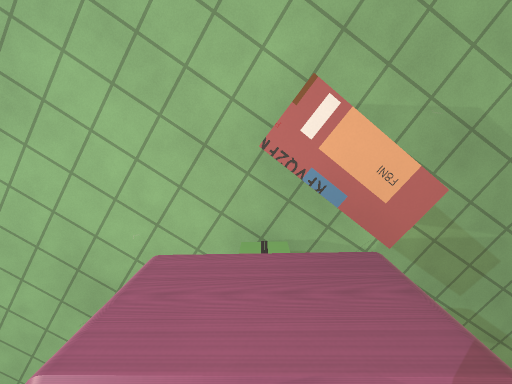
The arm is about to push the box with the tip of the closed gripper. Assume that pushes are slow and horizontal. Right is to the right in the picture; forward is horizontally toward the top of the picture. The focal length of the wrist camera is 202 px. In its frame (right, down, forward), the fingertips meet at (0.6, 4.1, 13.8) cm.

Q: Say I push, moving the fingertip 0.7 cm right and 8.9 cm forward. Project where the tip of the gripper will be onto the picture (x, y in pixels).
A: (278, 112)

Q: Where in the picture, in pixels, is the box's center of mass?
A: (334, 163)

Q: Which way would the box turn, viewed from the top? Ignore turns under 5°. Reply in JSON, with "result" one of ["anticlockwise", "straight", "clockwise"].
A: {"result": "clockwise"}
